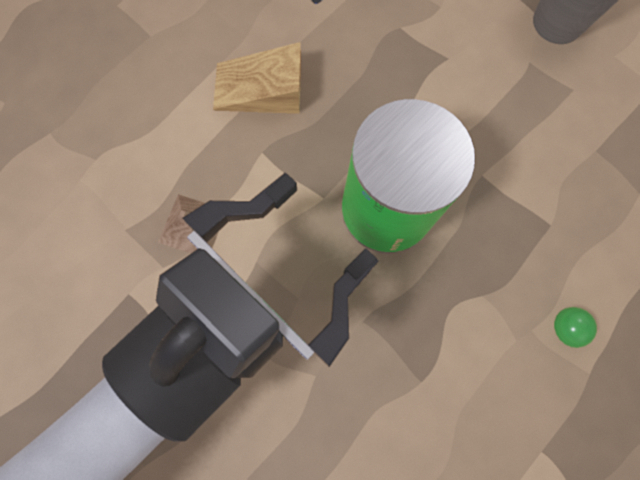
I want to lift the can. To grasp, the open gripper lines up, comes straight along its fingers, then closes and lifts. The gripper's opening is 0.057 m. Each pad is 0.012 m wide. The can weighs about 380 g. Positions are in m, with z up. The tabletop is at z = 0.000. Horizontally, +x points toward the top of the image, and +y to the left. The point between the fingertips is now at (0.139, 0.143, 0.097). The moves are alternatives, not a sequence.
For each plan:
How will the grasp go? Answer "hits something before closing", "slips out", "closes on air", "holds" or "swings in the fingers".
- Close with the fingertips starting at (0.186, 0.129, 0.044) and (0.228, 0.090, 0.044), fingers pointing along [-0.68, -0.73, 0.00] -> hits something before closing
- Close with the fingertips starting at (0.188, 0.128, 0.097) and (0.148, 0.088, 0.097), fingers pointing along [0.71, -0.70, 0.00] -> hits something before closing
